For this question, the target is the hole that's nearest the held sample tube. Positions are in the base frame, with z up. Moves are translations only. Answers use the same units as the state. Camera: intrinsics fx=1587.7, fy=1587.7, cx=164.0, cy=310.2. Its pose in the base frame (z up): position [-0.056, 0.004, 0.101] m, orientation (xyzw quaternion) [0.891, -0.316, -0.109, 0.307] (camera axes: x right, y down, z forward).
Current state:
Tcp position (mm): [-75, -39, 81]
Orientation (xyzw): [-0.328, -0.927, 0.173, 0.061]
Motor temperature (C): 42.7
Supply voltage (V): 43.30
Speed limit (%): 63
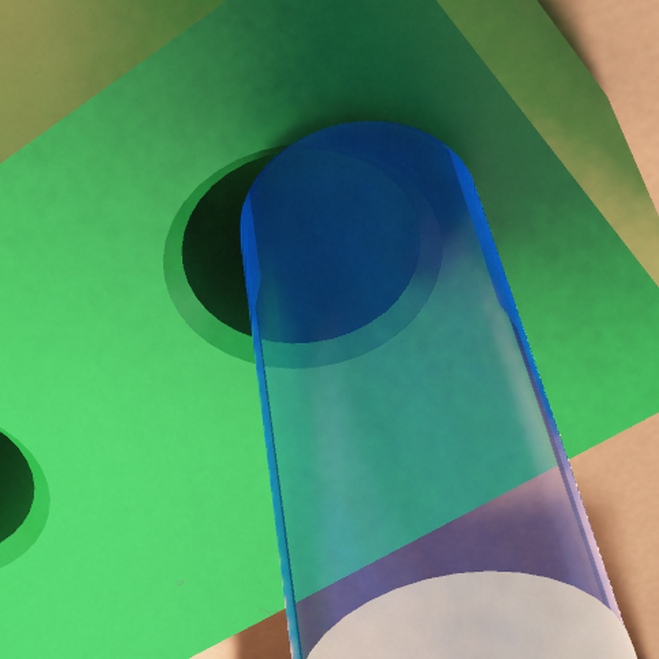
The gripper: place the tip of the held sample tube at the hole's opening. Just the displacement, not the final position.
[-4, -1, 0]
